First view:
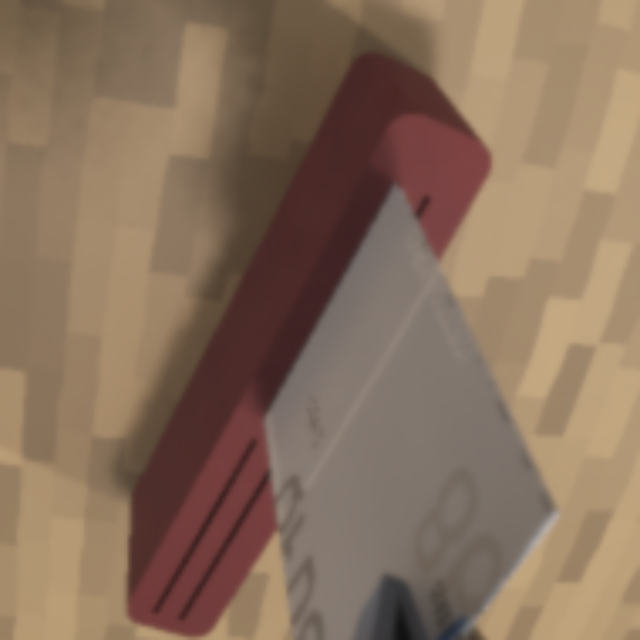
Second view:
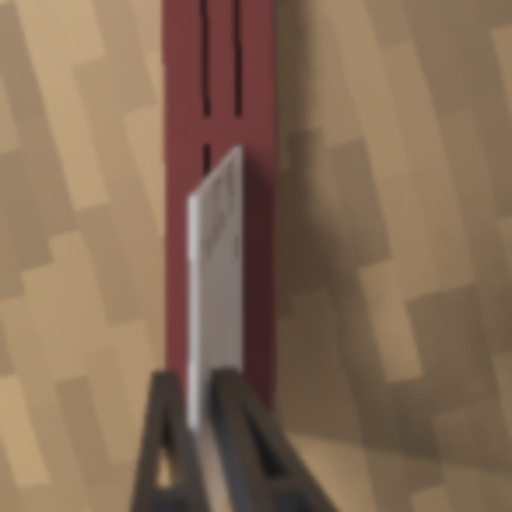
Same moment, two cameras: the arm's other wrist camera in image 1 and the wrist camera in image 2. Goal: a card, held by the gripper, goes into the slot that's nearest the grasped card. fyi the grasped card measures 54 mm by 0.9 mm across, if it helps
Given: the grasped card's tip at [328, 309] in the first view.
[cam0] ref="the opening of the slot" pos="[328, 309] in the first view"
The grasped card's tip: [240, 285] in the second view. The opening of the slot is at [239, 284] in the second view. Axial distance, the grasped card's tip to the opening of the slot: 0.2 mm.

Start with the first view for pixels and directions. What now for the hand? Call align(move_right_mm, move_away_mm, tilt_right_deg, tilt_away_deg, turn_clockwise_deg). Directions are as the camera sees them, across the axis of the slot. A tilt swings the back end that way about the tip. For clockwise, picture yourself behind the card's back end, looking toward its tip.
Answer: align(0.0, 0.2, 0, 0, 0)
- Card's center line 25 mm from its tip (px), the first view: [348, 385]
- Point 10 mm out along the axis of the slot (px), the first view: [336, 337]
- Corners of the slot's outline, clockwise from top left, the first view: [392, 186], [398, 189], [271, 418], [264, 416]
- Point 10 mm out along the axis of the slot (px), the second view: [236, 295]
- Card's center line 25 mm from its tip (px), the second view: [231, 314]
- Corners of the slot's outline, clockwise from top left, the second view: [235, 148], [242, 148], [241, 414], [234, 414]
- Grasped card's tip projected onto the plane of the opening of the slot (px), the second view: [240, 285]
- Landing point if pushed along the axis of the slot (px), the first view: [328, 308]
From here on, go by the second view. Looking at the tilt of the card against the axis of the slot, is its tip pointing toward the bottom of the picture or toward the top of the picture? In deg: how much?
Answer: 0°
